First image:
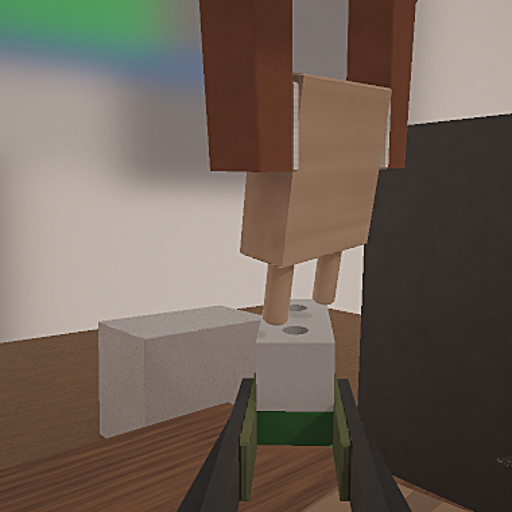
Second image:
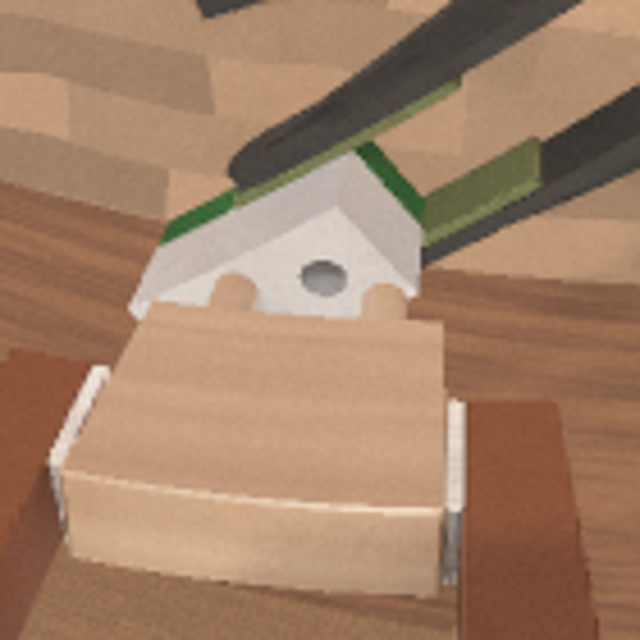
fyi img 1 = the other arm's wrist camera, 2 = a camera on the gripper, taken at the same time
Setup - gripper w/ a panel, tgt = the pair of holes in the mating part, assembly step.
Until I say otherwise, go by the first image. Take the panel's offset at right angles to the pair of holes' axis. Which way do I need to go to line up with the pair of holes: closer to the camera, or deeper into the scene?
Deeper into the scene.
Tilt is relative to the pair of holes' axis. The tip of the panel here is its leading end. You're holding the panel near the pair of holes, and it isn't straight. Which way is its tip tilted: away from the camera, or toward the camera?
away
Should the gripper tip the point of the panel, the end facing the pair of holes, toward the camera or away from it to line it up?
Toward the camera
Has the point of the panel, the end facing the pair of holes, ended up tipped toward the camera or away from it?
Away from it
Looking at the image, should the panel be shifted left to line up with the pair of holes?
Yes
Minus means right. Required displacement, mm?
1.1 mm
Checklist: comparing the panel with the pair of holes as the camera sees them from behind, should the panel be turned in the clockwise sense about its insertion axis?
No
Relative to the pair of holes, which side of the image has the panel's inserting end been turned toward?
Left
